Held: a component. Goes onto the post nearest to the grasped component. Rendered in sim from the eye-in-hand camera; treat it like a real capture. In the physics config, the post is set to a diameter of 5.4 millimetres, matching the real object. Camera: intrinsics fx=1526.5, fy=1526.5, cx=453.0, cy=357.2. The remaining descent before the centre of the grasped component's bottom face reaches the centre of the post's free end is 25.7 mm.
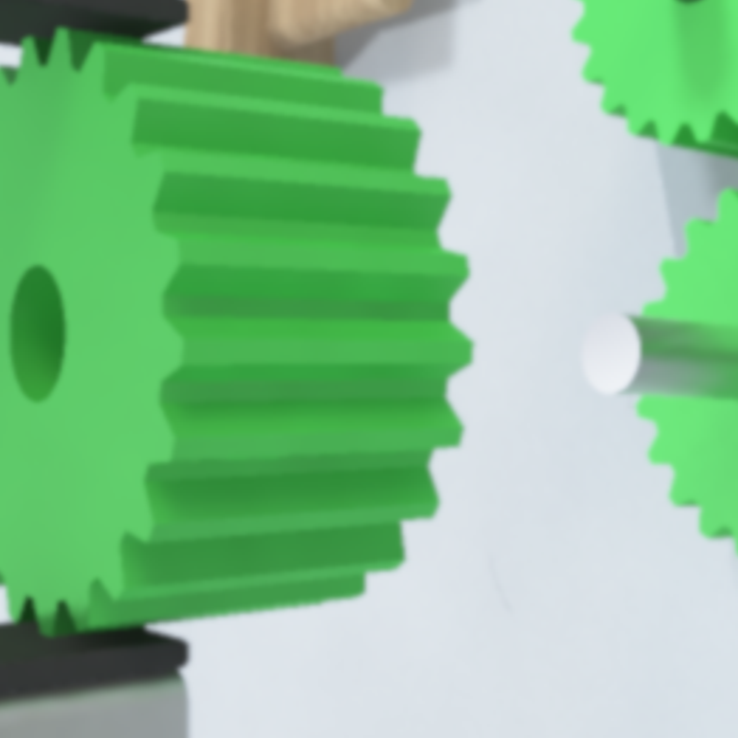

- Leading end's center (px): [305, 336]
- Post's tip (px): [610, 352]
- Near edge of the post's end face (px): [639, 354]
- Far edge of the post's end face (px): [582, 350]
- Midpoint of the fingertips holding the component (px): [142, 333]
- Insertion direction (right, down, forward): [0.78, 0.06, 0.63]
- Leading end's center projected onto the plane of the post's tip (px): [638, 362]
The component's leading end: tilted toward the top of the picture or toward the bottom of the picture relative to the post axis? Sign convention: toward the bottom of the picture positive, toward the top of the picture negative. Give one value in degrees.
-3
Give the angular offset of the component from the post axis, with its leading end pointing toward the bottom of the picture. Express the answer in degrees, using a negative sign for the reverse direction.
-3
